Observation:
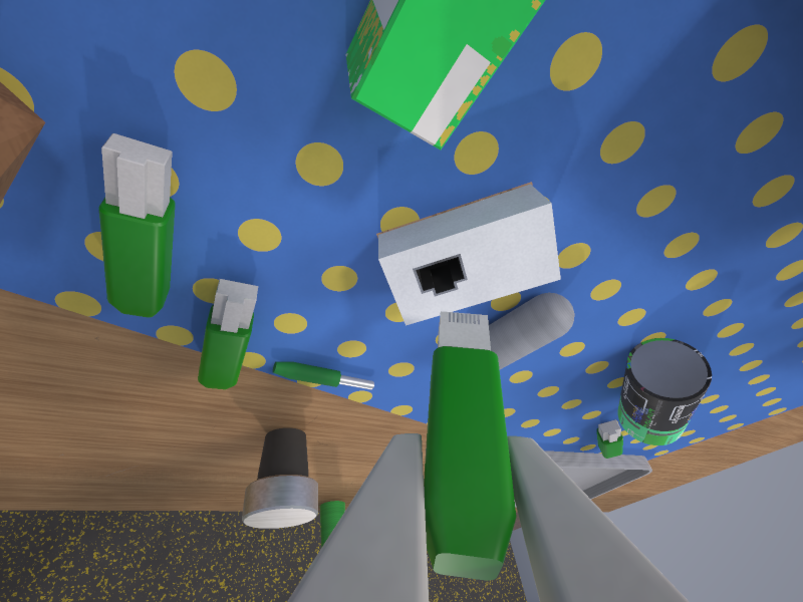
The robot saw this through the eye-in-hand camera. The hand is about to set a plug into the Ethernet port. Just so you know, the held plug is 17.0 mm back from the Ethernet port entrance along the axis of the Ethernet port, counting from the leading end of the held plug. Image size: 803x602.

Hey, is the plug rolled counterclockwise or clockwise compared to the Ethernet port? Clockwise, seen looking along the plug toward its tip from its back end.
Clockwise
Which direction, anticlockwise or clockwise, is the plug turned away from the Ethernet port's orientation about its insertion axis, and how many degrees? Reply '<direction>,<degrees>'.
clockwise,19.9
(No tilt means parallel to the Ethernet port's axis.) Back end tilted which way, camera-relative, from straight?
Away from the camera.
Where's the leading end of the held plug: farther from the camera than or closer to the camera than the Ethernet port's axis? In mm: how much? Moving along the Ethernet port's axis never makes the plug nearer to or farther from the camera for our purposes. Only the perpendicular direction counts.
5.5 mm farther
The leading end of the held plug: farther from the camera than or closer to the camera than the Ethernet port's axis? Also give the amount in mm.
5.5 mm farther
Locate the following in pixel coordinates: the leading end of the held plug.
(462, 322)
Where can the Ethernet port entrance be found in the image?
(440, 274)
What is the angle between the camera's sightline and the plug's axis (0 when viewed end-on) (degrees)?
41.0
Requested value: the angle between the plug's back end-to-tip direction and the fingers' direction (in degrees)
11.6
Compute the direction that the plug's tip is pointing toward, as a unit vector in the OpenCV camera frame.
[0.11, -0.62, 0.78]
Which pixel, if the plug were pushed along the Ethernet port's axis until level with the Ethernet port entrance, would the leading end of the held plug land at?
(451, 288)
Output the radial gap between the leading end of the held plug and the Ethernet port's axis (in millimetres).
5.9
